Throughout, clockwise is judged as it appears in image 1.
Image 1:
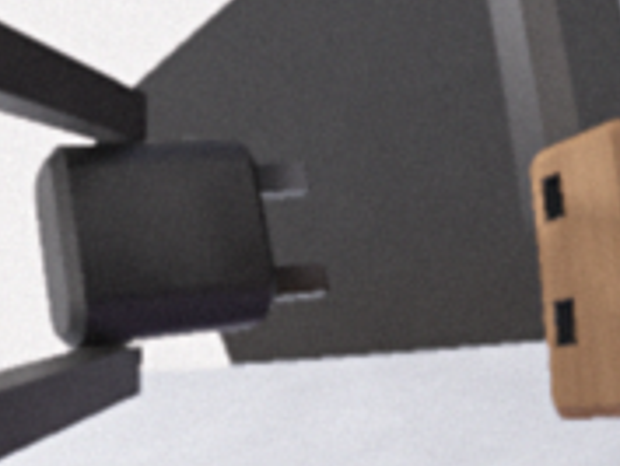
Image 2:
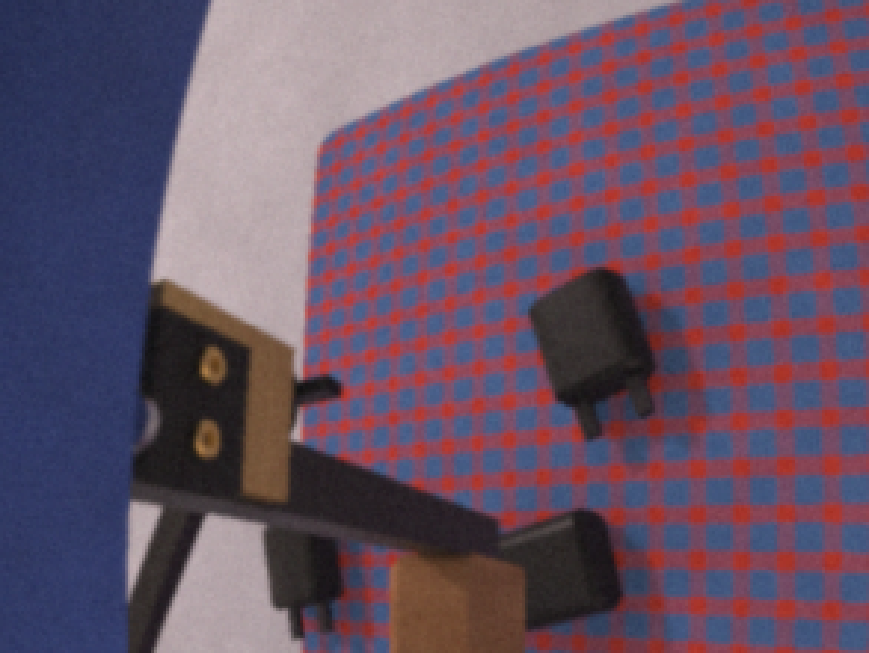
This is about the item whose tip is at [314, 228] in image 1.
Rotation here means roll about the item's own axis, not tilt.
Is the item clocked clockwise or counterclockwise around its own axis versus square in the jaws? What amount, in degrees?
Counterclockwise, 15.4°
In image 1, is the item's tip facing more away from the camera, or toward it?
Away
